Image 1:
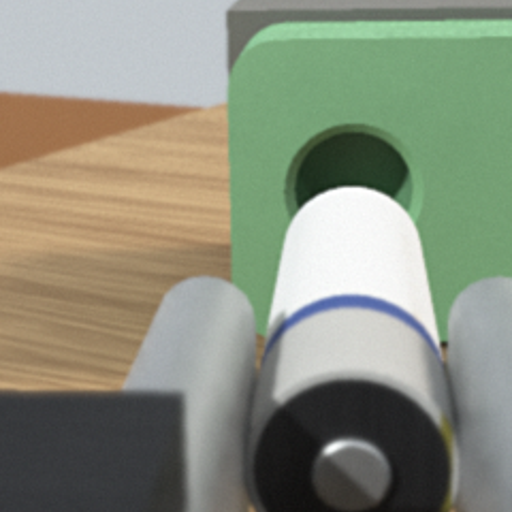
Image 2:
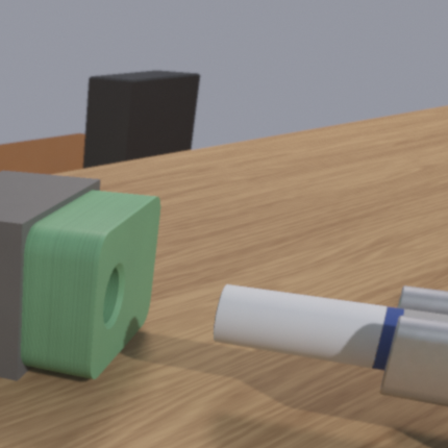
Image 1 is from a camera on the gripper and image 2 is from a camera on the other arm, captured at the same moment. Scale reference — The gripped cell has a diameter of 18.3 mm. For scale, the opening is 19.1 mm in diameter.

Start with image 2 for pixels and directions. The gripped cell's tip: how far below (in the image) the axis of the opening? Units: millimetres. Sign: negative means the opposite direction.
0
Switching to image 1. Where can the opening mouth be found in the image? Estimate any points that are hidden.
(353, 192)
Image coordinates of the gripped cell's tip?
(352, 253)
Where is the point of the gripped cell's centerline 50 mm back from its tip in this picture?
(351, 400)
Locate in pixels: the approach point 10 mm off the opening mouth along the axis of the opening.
(353, 207)
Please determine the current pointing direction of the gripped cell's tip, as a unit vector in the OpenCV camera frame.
[0.07, -0.24, 0.97]
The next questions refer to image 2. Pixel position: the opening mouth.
(114, 296)
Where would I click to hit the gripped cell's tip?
(220, 313)
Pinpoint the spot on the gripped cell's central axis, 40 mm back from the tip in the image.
(359, 334)
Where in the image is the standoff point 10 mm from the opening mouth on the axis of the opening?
(143, 300)
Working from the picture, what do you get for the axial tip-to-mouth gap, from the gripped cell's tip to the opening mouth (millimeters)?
35 mm
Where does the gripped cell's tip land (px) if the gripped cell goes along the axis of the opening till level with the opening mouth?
(114, 296)
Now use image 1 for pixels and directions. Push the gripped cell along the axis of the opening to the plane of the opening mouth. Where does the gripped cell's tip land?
(351, 192)
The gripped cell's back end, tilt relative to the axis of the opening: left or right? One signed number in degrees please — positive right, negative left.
0
